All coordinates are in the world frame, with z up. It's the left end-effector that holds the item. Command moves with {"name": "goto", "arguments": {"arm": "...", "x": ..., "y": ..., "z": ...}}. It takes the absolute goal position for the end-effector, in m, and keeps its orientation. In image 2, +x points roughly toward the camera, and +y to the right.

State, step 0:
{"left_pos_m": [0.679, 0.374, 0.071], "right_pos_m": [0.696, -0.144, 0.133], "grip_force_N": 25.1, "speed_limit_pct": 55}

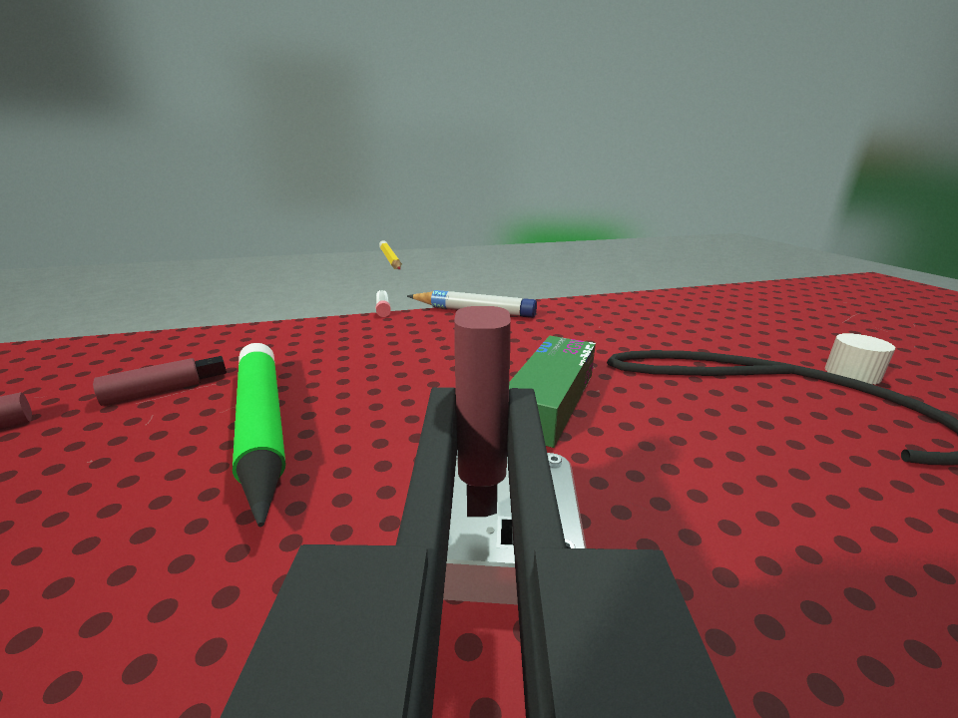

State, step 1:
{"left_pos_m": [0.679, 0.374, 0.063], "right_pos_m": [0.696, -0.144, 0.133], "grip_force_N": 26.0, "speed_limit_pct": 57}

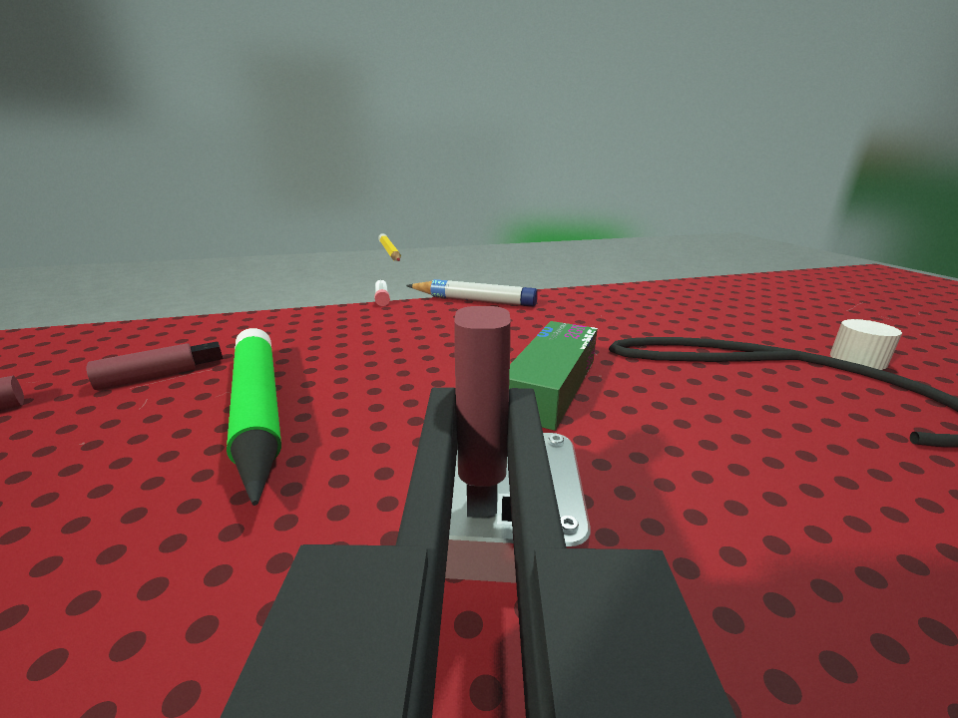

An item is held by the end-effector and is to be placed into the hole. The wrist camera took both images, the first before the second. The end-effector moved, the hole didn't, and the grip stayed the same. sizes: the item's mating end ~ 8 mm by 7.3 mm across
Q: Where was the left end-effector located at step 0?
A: [0.679, 0.374, 0.071]
